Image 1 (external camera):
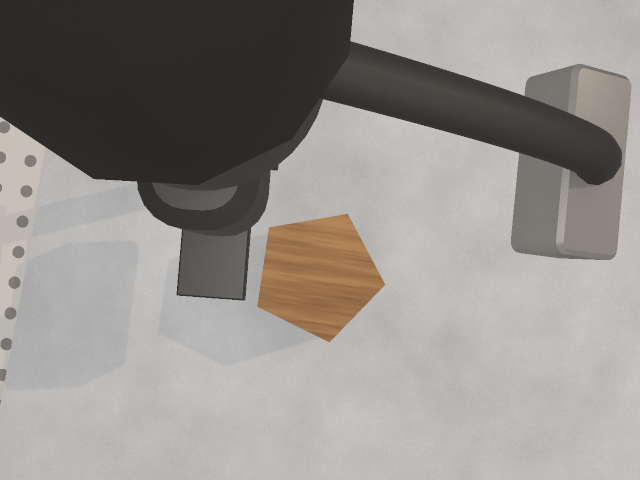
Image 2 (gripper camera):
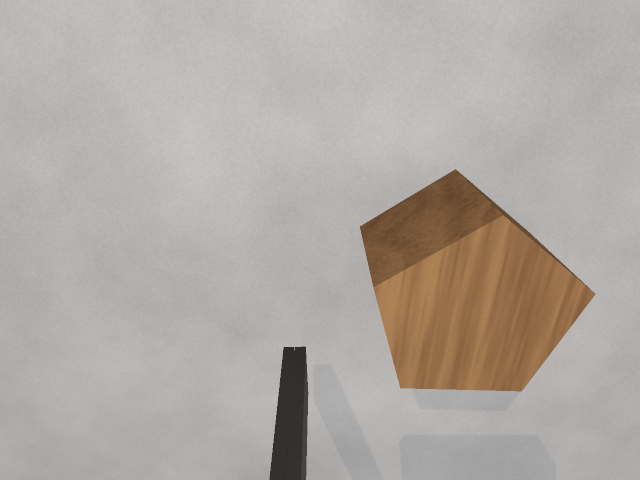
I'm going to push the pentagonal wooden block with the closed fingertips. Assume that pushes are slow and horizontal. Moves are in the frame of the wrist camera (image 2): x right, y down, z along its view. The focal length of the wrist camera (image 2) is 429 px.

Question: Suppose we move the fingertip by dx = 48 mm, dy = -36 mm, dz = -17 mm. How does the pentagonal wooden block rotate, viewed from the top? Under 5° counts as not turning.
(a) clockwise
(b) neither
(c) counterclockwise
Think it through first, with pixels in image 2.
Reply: The push goes from (296, 368) to (457, 263).
In image 2, it goes mostly right.
The center of mass is at (456, 282).
The push's line passes above the center of mass.
Pushing right, above the center of mass, turns it clockwise.
Answer: a
